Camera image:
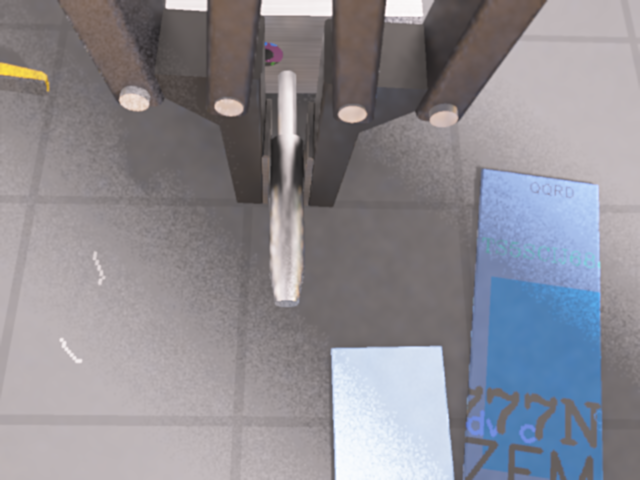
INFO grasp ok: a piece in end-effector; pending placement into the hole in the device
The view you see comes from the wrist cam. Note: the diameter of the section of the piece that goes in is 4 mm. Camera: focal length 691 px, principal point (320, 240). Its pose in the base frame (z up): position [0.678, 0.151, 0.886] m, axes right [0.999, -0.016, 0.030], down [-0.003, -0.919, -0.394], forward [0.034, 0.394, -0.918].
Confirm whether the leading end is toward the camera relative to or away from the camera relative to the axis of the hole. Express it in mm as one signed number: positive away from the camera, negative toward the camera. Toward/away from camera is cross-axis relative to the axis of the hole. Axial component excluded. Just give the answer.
-2.0

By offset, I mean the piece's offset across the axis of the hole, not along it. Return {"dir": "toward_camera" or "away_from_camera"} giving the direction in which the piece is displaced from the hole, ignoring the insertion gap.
{"dir": "toward_camera"}

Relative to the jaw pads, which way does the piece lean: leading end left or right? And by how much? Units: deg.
left, 2°

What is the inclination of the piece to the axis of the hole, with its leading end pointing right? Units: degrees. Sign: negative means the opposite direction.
0

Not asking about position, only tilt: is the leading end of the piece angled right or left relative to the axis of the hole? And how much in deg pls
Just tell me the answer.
0°

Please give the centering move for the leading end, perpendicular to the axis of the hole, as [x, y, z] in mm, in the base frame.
[-5.4, 0.0, -1.8]

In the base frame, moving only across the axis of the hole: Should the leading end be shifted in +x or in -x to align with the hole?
-x

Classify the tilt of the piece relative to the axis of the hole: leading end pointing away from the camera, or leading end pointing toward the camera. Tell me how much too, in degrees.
0°
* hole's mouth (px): (264, 54)
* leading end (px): (287, 74)
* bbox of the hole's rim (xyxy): [254, 48, 273, 60]
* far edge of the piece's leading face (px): (287, 77)
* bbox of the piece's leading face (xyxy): [281, 70, 293, 77]
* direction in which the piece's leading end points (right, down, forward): [-0.02, -0.92, 0.39]
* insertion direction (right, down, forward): [-0.02, -0.92, 0.39]
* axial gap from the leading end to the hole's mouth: 6.8 mm
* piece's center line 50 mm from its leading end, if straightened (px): (286, 282)
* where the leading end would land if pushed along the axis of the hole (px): (287, 49)
